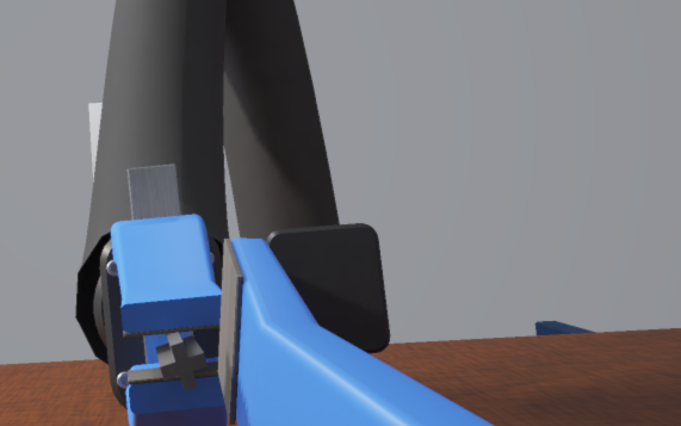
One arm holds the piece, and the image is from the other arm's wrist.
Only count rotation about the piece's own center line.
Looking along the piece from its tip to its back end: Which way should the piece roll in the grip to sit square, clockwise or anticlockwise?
Clockwise

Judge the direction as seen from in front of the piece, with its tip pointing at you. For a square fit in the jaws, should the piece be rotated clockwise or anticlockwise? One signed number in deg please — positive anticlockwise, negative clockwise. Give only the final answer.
-12
